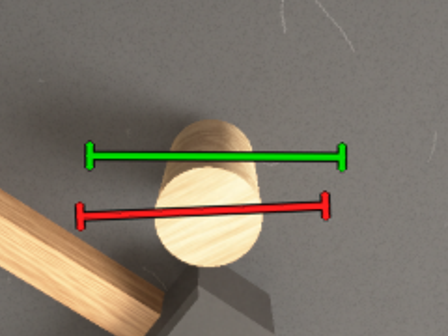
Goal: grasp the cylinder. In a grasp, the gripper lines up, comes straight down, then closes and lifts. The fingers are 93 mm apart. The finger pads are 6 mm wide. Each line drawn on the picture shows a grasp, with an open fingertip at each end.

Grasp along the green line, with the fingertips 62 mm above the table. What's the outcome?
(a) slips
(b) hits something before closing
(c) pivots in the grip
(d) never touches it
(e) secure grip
a
